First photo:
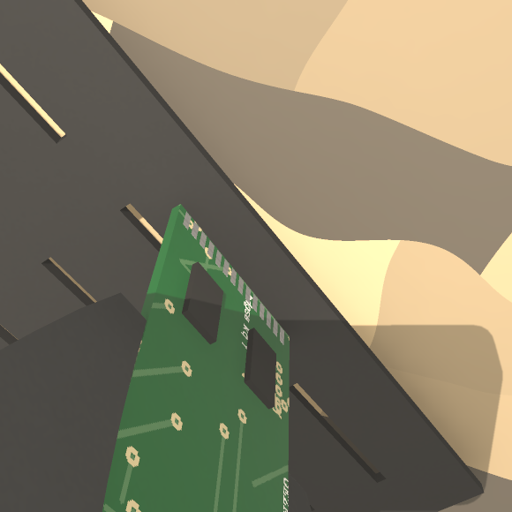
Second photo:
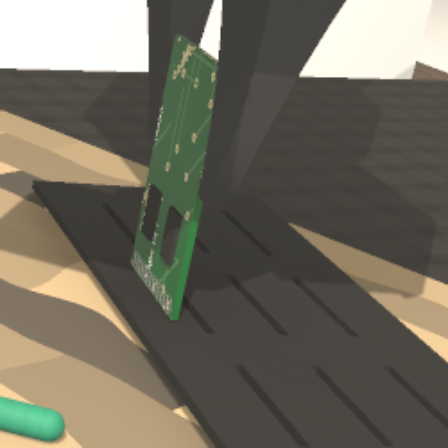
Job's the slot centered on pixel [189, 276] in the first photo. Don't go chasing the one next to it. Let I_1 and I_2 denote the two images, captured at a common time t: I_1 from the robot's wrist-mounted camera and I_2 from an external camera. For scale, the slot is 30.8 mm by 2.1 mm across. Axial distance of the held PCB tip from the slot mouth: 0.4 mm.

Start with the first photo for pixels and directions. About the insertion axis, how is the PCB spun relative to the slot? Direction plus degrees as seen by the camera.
CW 3°
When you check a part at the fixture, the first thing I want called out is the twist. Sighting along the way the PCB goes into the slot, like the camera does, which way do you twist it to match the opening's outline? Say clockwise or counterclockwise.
counterclockwise
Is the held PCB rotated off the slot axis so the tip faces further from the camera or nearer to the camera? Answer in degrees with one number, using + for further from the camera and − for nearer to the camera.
-1
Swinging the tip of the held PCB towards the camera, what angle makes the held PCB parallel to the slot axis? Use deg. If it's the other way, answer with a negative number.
-1
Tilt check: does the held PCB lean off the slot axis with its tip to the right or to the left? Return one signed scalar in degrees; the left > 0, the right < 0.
0
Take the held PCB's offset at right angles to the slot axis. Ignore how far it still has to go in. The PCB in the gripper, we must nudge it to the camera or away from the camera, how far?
Away from the camera, 1.9 mm.
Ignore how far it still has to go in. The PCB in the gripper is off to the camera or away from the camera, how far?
To the camera, 1.9 mm.
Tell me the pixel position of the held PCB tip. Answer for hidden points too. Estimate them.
(234, 275)
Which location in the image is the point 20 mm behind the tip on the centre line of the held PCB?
(223, 362)
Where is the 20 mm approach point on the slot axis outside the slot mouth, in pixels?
(170, 360)
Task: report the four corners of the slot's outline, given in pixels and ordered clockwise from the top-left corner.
(119, 210), (130, 203), (252, 335), (242, 340)
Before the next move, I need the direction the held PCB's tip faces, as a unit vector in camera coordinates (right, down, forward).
[0.01, -0.55, 0.84]
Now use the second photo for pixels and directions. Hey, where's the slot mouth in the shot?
(184, 301)
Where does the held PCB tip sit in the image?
(152, 291)
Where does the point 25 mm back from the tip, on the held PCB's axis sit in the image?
(175, 181)
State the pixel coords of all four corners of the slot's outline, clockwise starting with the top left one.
(156, 272), (165, 272), (216, 333), (206, 333)
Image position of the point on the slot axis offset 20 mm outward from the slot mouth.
(203, 214)
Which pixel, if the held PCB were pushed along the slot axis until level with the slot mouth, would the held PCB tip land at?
(152, 293)
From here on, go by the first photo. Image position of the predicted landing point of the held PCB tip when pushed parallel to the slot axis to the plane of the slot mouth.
(234, 274)
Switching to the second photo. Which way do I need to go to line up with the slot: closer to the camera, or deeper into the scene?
Closer to the camera.
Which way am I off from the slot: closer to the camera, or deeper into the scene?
Deeper into the scene.
